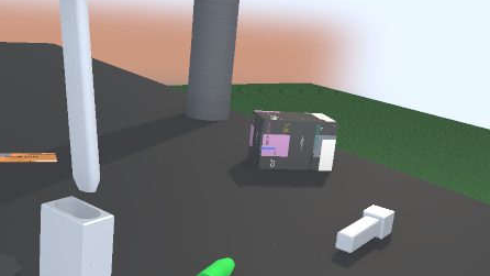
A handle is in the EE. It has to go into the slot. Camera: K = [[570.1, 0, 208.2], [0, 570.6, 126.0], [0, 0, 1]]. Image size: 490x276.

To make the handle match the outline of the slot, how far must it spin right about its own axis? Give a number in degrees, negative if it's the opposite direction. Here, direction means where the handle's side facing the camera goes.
8.7

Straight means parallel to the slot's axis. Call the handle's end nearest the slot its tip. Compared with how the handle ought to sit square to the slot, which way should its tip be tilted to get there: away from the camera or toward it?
Away from the camera

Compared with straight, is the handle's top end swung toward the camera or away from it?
The top end is swung away from the camera.

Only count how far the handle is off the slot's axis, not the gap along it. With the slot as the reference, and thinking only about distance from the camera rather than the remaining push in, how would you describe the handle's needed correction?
Closer to the camera

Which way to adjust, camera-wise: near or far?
Near.
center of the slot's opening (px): (77, 209)
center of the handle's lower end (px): (87, 190)
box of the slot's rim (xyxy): [54, 199, 100, 219]
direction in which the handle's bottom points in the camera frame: [0.05, 0.99, 0.11]
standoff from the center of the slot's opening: 0.8 mm
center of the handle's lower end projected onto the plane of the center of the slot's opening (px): (87, 193)
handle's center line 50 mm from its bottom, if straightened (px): (94, 24)
